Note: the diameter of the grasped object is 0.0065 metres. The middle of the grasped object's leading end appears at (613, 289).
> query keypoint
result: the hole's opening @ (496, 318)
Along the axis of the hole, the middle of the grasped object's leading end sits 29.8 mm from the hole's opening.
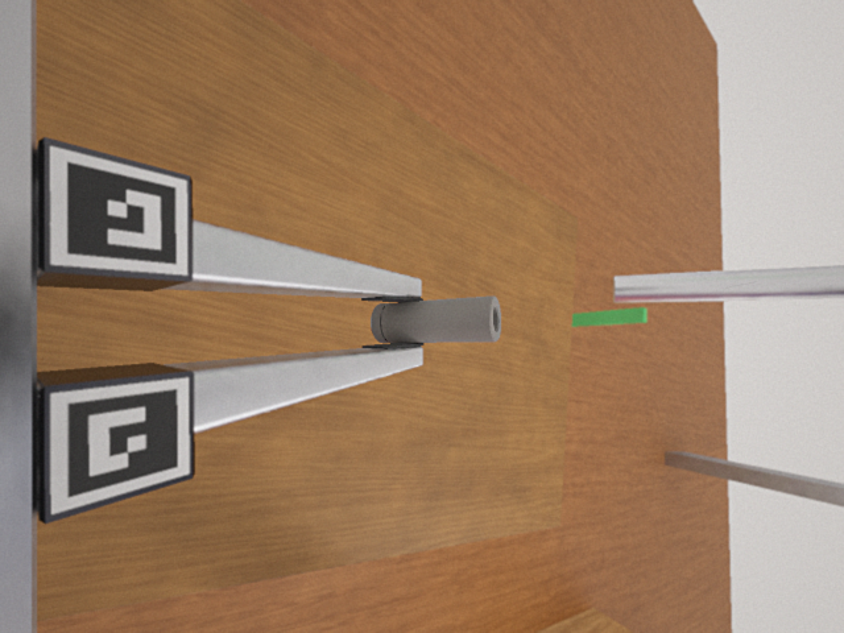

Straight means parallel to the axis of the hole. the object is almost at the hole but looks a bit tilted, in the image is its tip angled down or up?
its tip is angled up.
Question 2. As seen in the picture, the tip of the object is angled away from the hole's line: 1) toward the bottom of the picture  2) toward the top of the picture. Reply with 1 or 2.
2
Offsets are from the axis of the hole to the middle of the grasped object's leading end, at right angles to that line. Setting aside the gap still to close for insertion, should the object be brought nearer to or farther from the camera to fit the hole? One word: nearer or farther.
farther
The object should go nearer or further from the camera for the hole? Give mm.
Further, 5.4 mm.
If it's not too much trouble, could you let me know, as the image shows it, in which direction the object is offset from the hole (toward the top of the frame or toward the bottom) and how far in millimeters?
Toward the top of the frame, 6.0 mm
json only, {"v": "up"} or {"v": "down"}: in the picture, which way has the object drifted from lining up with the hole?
{"v": "up"}
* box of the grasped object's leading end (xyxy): [612, 276, 615, 303]
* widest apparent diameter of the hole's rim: 24 px
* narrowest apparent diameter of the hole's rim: 6 px
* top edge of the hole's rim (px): (495, 306)
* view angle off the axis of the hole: 76 deg
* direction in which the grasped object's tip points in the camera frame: [-0.91, 0.01, 0.41]
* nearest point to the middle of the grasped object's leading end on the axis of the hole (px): (613, 314)
